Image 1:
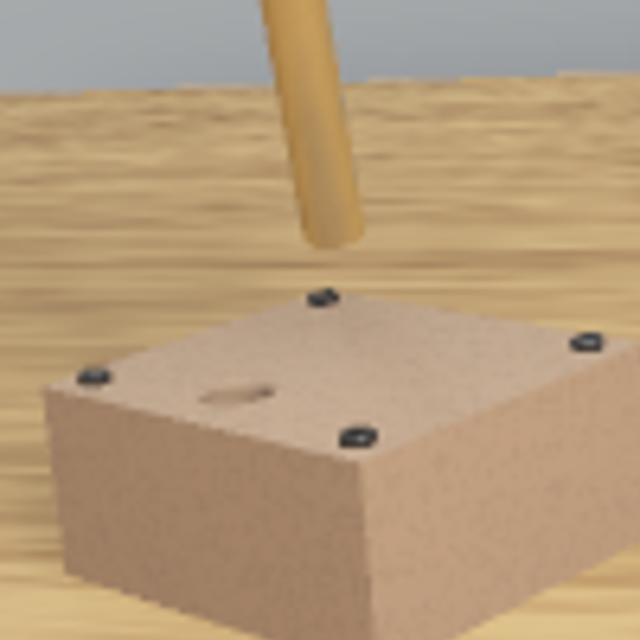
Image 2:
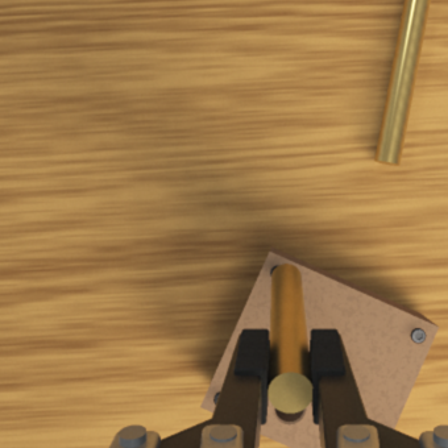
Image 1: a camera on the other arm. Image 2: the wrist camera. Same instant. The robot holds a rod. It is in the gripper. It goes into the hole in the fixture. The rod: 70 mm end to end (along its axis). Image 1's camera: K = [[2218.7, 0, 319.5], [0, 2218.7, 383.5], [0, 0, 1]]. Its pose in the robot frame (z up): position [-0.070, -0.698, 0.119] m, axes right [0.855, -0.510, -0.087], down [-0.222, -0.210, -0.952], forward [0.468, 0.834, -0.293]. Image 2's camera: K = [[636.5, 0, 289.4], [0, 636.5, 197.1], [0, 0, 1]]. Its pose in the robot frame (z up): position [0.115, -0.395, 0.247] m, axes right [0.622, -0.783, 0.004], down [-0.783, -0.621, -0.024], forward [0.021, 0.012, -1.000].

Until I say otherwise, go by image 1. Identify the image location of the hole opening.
(235,392)

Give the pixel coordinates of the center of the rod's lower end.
(335,234)

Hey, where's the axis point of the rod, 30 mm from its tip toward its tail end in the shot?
(303,56)

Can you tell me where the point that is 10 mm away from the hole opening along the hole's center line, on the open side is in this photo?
(228,322)

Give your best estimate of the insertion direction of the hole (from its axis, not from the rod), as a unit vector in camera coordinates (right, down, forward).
[0.09, 0.95, 0.29]

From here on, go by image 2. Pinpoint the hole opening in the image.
(289,407)

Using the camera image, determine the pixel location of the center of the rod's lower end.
(286,278)

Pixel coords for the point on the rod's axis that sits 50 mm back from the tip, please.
(289,349)

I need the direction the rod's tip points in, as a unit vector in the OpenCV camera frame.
[-0.02, -0.23, 0.97]

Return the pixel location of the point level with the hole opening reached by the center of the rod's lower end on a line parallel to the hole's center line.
(286,274)

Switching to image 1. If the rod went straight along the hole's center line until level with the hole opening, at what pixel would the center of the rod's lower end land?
(341,303)

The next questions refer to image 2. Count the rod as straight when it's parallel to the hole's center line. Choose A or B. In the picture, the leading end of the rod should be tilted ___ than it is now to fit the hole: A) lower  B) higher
A

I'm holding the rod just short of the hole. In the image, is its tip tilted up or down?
Up

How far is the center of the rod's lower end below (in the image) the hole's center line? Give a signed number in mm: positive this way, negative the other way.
-44.9

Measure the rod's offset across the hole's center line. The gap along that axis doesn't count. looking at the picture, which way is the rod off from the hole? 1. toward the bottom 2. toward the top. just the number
2

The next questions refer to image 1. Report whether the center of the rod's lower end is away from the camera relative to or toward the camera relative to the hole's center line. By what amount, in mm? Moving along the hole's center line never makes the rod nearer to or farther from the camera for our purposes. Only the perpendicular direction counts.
Away, 41.8 mm

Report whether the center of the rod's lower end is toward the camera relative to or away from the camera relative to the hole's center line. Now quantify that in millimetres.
Away, 41.8 mm
